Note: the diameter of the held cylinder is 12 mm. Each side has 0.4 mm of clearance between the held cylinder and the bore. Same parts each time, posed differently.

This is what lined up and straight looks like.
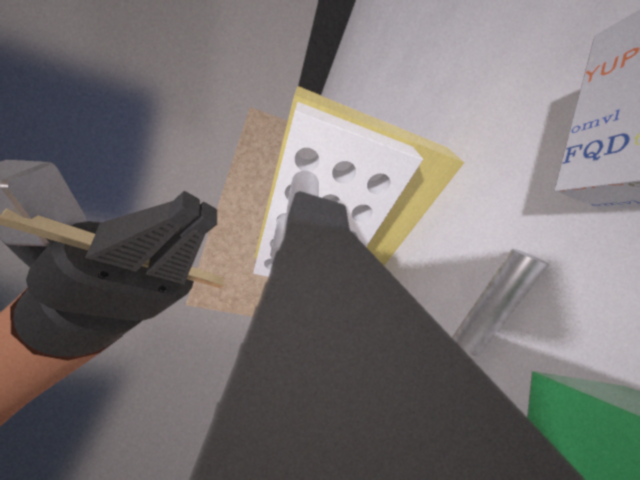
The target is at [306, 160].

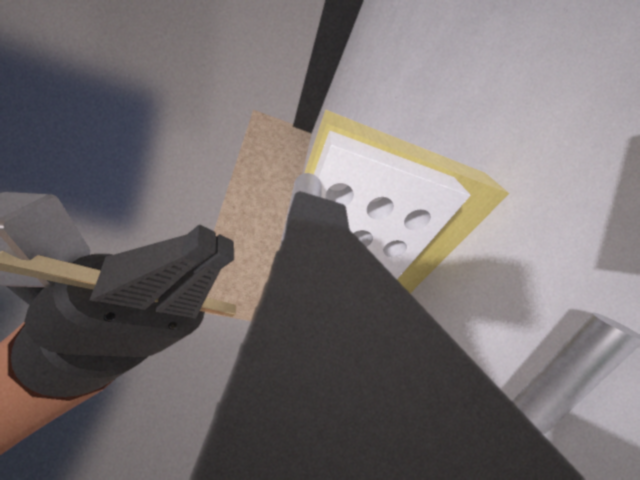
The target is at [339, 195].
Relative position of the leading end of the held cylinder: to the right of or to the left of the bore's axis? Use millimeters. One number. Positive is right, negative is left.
-14.0
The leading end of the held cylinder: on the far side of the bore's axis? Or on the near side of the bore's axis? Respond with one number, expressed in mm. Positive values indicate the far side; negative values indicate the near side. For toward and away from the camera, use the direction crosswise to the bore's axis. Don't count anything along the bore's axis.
-6.0
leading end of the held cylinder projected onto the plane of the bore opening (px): [307, 185]

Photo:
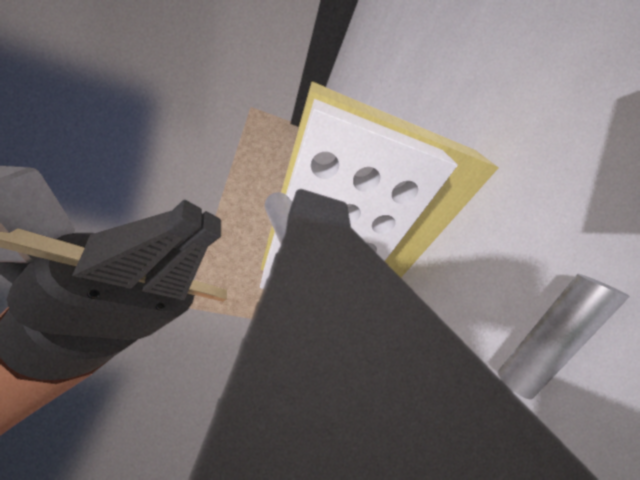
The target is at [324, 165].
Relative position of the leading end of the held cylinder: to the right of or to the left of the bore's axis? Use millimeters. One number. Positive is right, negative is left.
-19.0
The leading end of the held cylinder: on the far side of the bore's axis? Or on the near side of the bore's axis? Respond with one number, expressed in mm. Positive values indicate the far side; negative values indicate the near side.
16.2
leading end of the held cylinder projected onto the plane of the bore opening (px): [281, 192]

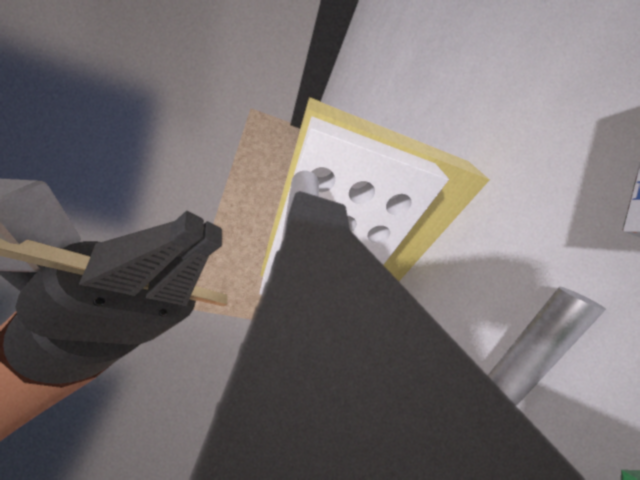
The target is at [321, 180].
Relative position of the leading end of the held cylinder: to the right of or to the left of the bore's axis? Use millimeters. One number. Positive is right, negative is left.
-7.4
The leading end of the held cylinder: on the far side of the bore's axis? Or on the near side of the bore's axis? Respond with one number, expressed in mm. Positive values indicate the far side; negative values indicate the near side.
-2.4
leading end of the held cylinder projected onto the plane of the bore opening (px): [305, 175]

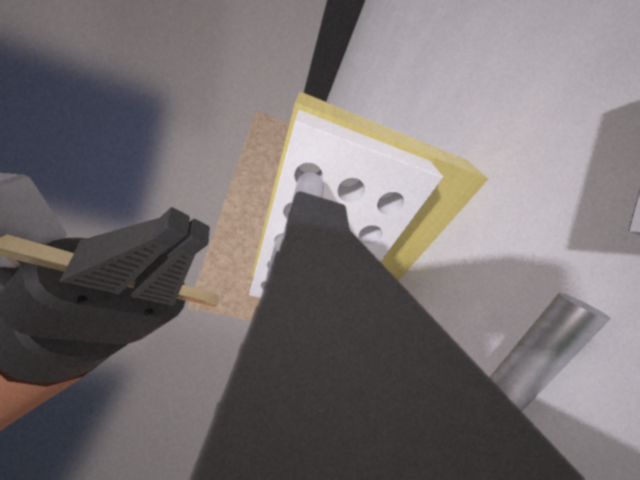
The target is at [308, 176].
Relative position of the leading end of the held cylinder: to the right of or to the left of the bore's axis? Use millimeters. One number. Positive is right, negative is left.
1.2
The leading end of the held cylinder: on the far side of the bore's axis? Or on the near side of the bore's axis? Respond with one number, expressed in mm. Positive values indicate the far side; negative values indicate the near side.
2.0
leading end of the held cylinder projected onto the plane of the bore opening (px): [310, 180]

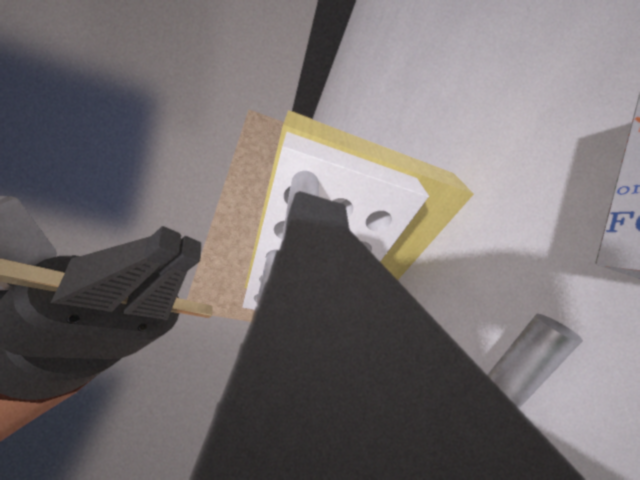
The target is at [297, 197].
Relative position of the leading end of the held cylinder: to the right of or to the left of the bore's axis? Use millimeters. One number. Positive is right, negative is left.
2.7
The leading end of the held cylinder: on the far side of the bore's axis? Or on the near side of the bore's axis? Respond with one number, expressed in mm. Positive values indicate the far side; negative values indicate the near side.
-7.4
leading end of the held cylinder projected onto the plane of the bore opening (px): [305, 183]

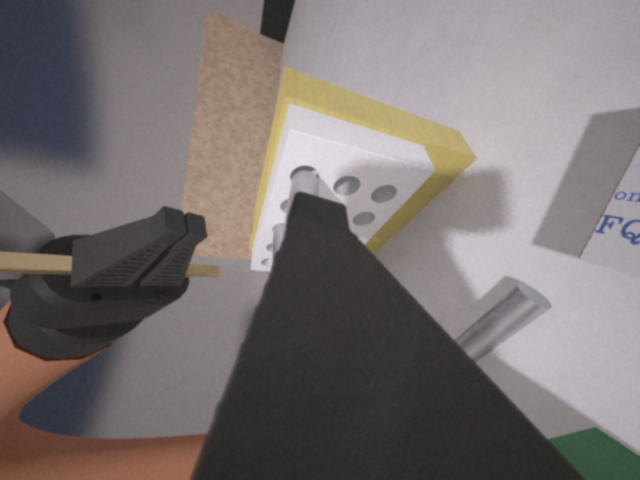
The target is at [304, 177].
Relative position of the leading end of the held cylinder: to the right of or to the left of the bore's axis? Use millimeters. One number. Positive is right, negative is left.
0.0
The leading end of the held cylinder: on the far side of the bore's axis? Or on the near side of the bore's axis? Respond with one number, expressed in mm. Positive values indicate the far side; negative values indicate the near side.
0.0
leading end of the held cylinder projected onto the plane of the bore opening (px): [304, 177]

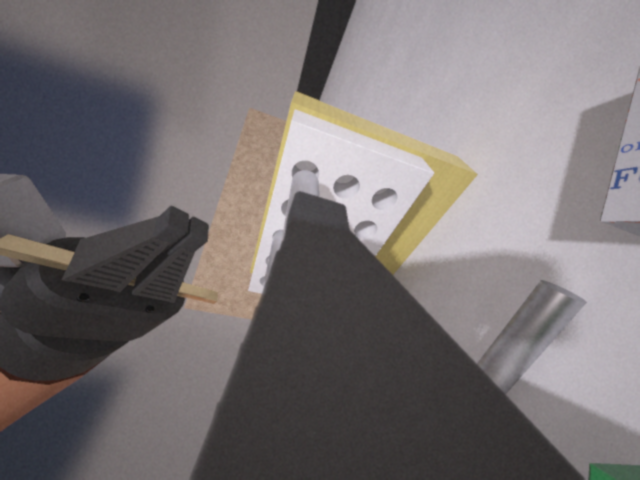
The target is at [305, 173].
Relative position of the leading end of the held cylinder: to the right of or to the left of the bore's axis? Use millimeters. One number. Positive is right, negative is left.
0.3
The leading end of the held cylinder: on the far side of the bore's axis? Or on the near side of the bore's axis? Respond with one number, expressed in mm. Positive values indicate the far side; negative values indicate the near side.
0.1
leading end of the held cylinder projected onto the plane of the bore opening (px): [306, 174]
